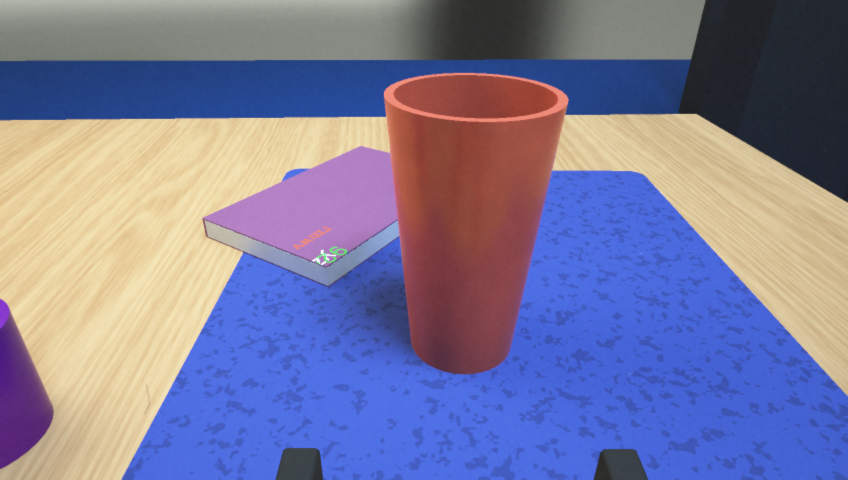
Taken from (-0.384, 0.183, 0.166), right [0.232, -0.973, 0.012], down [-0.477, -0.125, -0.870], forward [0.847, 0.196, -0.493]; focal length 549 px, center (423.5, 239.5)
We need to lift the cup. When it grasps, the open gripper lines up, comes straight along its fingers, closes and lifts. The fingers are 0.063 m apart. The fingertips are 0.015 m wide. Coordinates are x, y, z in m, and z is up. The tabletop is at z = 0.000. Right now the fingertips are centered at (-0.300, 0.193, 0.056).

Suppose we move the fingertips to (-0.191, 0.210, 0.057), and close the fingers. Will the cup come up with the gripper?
Yes

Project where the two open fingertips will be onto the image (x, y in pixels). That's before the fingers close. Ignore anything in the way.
(387, 238) and (542, 239)
